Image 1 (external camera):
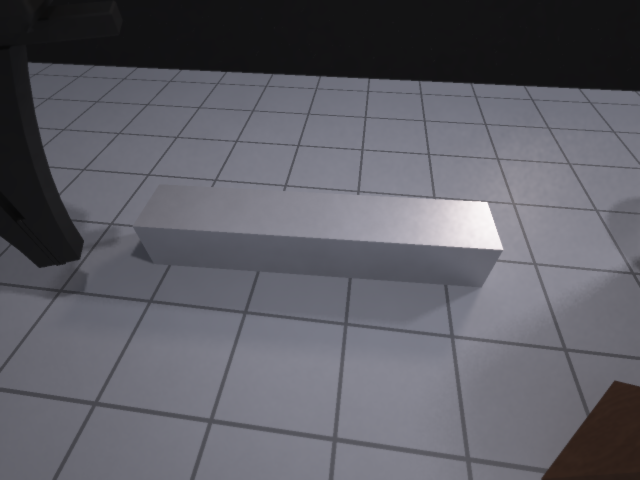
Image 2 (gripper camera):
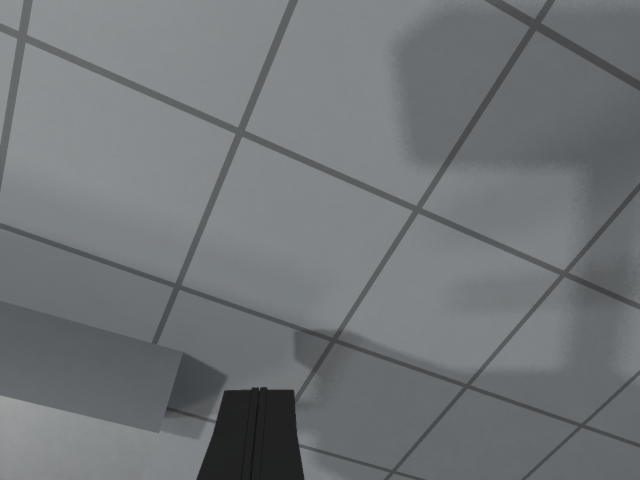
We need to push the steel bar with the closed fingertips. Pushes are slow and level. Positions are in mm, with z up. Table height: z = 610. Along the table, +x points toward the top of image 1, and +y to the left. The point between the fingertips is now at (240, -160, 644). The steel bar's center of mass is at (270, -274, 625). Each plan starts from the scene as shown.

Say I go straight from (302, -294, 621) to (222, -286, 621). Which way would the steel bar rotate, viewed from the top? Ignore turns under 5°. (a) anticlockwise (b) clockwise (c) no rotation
b

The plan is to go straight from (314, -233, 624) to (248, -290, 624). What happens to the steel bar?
It slides, and turns counterclockwise by about 20° (seen from above).

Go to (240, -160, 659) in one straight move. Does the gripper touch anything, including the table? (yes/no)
no

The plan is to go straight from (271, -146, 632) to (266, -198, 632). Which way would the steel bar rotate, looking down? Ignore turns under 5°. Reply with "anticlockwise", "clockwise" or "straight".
straight

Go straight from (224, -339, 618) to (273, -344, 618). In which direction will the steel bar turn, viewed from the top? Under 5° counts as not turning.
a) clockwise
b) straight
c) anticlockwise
c

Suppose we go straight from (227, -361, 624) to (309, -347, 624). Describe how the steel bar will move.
It slides, and turns counterclockwise by about 35° (seen from above).

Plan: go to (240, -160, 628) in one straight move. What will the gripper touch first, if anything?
Nothing

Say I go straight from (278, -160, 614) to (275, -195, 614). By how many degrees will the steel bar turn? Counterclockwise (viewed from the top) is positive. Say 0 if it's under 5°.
0

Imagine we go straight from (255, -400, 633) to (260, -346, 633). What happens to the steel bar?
It slides along with almost no turn.

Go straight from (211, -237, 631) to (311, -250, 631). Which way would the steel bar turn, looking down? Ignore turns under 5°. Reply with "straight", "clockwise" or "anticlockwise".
clockwise

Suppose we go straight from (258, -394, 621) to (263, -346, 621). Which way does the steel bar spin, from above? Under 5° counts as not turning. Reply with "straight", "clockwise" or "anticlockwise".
straight

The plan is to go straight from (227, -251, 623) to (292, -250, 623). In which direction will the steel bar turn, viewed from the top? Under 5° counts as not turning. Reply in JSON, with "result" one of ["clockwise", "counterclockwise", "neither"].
{"result": "clockwise"}
